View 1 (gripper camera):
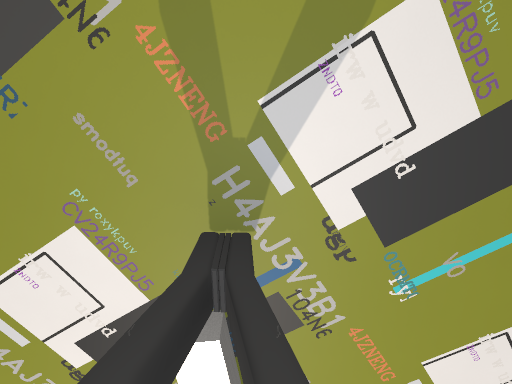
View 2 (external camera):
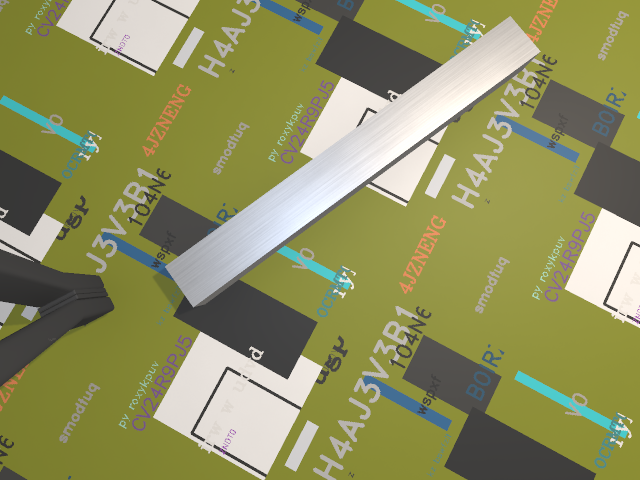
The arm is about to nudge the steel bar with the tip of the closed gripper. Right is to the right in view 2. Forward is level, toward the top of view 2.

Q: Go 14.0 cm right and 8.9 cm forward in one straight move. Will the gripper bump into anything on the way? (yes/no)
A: yes
